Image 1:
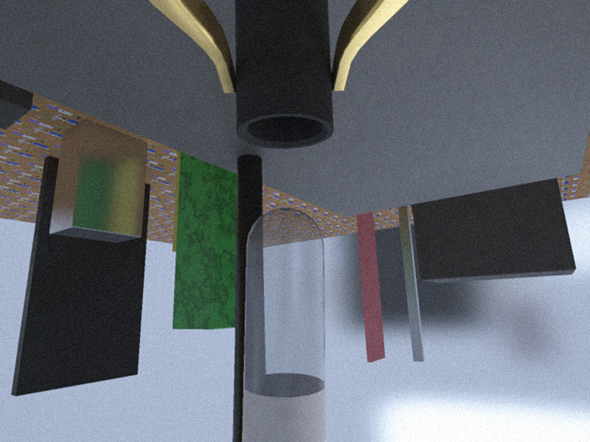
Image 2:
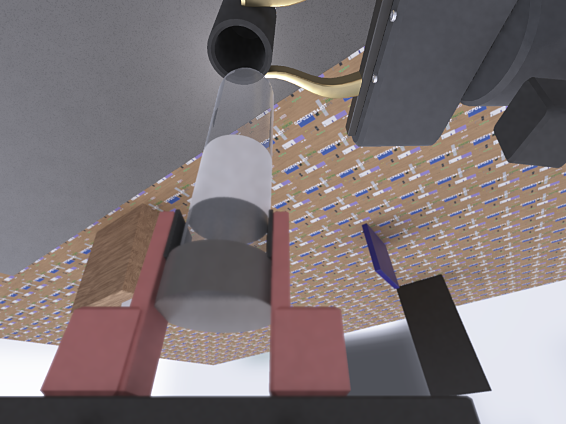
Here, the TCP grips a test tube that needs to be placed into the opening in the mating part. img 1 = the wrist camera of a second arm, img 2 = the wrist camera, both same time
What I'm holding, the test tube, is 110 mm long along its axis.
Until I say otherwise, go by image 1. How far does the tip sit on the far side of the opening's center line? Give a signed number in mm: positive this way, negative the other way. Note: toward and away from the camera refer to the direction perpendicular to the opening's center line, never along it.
-7.4
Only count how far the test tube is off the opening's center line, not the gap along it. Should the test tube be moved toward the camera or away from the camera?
away from the camera
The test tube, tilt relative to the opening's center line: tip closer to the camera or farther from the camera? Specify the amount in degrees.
farther, 2°
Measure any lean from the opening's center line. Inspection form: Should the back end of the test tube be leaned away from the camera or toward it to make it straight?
The back end should be leaned 2° away from the camera.
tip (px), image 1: [285, 208]
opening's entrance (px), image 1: [285, 133]
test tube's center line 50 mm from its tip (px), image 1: [284, 368]
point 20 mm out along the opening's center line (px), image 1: [286, 188]
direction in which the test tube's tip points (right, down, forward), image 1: [0.00, -0.99, 0.15]
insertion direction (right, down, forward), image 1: [-0.03, -0.99, 0.12]
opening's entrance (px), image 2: [239, 54]
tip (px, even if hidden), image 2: [248, 84]
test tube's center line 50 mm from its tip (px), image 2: [238, 154]
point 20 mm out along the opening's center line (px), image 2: [235, 74]
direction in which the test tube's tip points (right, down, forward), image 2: [0.00, -0.79, 0.62]
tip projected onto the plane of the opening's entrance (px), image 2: [253, 54]
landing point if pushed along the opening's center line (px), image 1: [283, 125]
